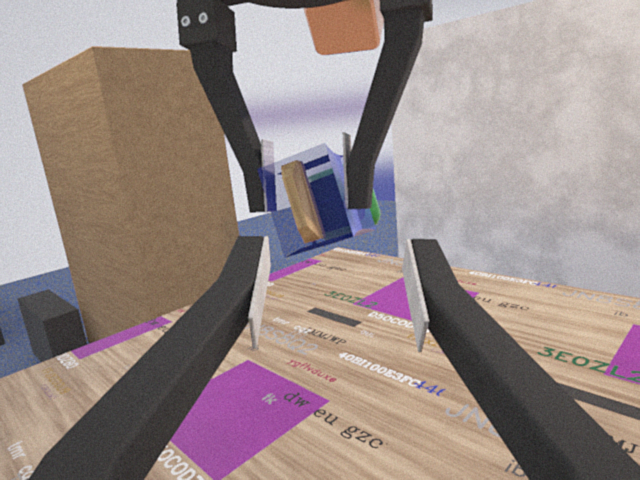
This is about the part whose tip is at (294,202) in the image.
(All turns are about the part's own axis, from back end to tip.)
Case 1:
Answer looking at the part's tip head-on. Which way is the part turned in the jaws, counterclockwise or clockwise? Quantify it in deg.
Counterclockwise, 16°

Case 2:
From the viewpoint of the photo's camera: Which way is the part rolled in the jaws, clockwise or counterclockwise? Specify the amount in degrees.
Counterclockwise, 16°

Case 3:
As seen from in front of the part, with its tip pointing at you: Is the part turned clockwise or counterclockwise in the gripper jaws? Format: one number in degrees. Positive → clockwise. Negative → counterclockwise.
-16
